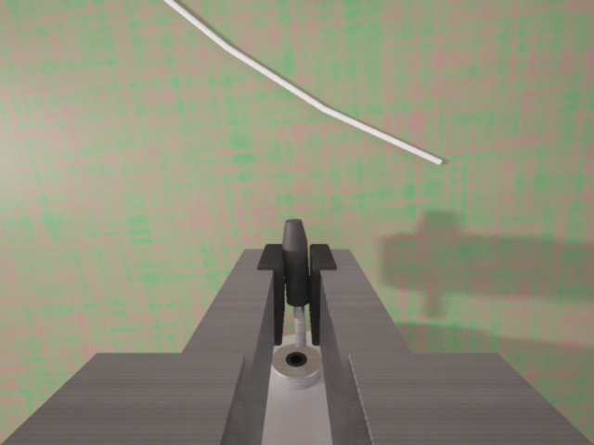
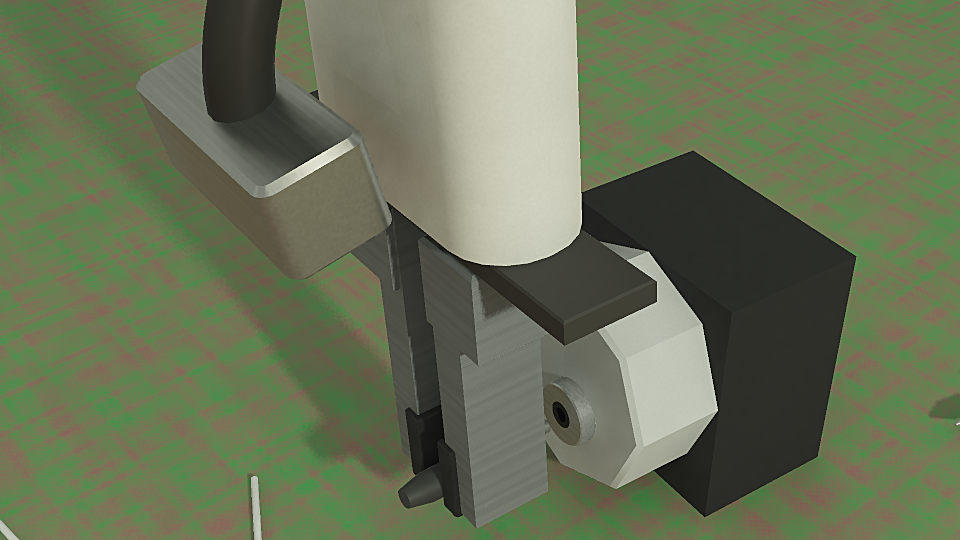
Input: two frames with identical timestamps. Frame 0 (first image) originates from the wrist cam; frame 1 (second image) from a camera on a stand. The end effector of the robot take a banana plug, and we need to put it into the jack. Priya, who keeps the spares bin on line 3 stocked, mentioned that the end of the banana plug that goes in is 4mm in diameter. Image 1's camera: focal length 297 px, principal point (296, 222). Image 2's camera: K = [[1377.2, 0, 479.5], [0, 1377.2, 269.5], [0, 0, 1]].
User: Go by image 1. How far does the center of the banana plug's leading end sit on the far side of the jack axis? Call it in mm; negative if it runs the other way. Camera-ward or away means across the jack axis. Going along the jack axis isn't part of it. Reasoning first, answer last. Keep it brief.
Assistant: Image 1: leading end at (301, 345), jack at (296, 359)
Image 2: leading end at (547, 424), jack at (560, 414)
Let g be the gap along the axis, d the offset away from image 1's camera, and s the offset to the right in image 1
s ≈ 1.7 mm
In image 1 it looks 4.4 mm out along the axis: 0.78 g + 0.62 d - 0.01 s = 4.4
In image 2 it looks 0.8 mm across the axis (down is positive): 0.7 d - 0.72 s = 0.8
Solving: g = 3.4 mm, d = 2.9 mm
=> 2.9
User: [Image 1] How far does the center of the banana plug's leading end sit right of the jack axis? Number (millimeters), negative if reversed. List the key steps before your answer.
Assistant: Leading end at (301, 345), jack at (296, 359)
Gap along the axis ≈ 3.2 mm
Pushed straight in, it lands at (301, 353)
Its miss has a component of 4.9 px right
Scale that way ≈ 2.79 px/mm
Offset = 4.9 / 2.79 = 1.8 mm
=> 1.8
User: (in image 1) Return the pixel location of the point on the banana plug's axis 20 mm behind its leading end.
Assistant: (298, 295)
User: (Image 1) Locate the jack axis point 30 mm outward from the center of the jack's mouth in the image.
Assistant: (296, 280)
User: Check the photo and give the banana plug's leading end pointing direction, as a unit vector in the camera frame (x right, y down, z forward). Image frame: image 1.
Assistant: [0.06, 0.97, 0.24]
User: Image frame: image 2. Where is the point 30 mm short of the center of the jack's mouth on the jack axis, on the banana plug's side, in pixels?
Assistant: (467, 458)
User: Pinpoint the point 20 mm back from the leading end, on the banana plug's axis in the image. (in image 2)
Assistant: (488, 455)
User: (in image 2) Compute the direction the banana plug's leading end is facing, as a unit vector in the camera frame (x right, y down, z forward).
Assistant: [0.80, -0.35, 0.49]
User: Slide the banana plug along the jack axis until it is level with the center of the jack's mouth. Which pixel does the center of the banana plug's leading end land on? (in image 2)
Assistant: (556, 420)
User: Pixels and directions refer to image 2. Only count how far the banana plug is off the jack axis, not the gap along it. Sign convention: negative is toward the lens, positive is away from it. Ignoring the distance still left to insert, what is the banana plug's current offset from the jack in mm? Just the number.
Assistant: 3.4
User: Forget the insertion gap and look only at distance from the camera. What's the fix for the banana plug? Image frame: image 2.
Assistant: Move it toward the camera.
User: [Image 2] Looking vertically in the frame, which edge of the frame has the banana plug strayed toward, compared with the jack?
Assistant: The bottom edge
